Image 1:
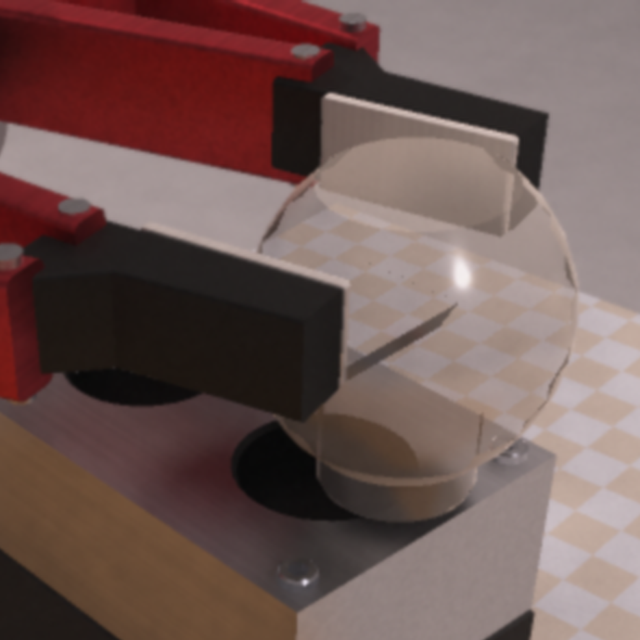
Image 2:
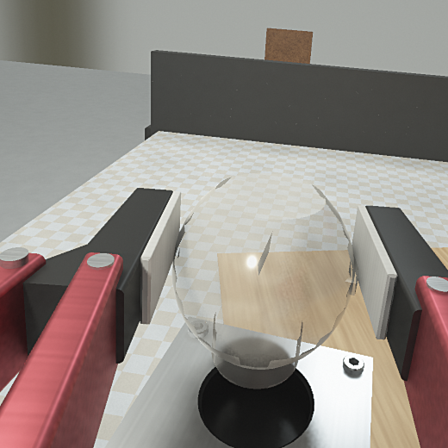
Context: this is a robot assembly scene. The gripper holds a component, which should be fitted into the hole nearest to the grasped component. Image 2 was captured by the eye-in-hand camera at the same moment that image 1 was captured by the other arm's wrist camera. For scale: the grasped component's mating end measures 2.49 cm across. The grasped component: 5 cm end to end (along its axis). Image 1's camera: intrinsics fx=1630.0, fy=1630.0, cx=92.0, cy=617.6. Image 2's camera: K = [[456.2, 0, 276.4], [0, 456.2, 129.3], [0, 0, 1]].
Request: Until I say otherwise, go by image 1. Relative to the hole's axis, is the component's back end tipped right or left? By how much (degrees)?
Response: Left, 1°

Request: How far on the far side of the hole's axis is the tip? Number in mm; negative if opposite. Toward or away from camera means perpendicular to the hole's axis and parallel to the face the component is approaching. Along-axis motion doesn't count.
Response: -5

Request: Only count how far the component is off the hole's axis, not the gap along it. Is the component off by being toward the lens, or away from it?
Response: Toward the lens, 5 mm.
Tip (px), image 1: (395,476)
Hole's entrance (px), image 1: (324,464)
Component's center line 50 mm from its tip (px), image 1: (417,182)
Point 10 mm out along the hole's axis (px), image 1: (327,412)
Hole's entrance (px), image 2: (256,396)
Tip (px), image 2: (255,354)
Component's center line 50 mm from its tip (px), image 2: (270,193)
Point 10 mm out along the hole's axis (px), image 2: (259,365)
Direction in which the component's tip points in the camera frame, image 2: [-0.09, 0.96, 0.27]
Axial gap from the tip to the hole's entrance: 2 mm
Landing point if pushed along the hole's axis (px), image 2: (254,360)
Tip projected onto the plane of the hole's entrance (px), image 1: (394,486)

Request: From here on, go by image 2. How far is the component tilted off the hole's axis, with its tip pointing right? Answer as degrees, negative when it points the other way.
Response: -1

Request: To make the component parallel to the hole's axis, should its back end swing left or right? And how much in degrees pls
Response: Left, 1°
